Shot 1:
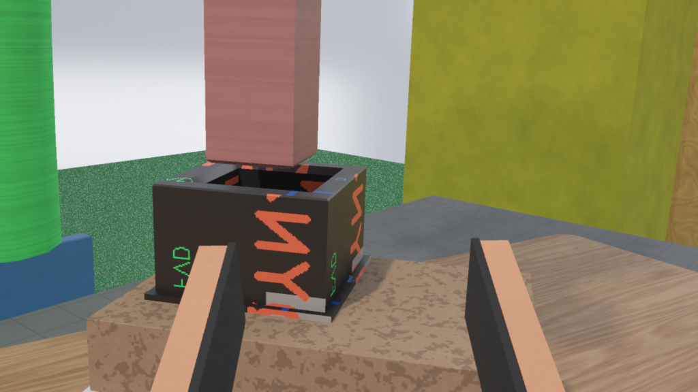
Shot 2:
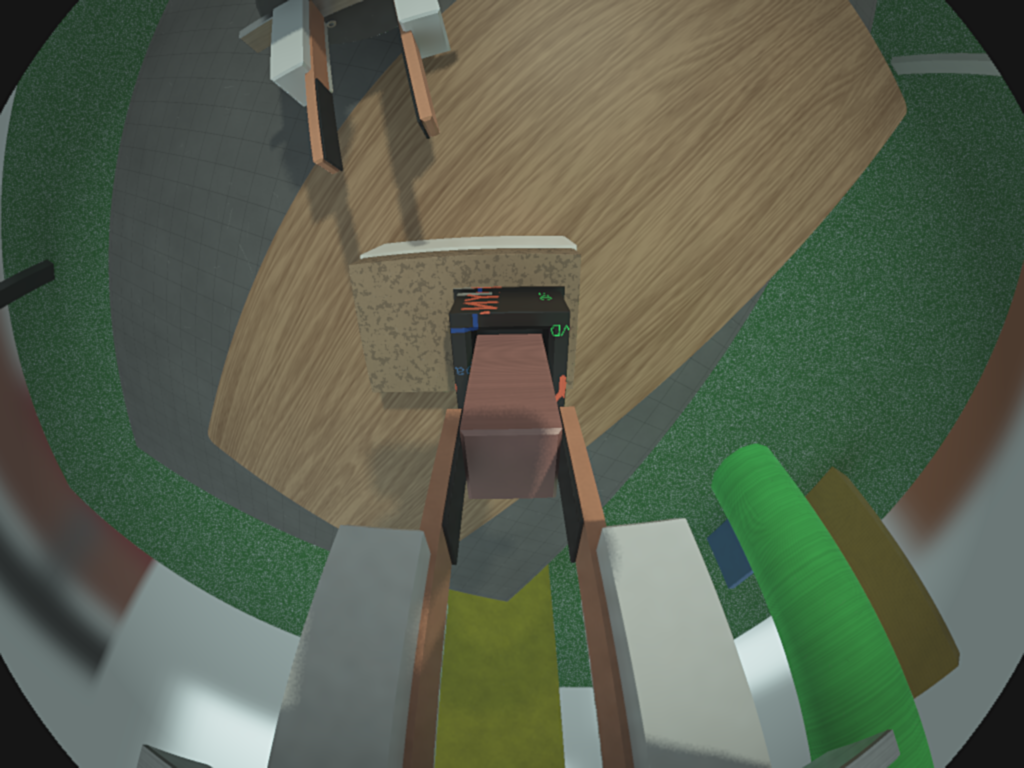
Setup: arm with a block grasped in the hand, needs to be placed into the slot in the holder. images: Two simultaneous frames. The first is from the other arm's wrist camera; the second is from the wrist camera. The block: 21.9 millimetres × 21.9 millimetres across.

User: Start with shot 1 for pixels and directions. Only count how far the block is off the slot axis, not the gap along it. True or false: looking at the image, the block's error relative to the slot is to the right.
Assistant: False
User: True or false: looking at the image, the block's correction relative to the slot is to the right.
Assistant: True
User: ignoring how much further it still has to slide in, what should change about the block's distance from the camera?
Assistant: make it farther
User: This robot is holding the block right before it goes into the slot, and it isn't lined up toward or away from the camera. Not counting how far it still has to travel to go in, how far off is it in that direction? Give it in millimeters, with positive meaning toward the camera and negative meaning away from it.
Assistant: +4.3 mm
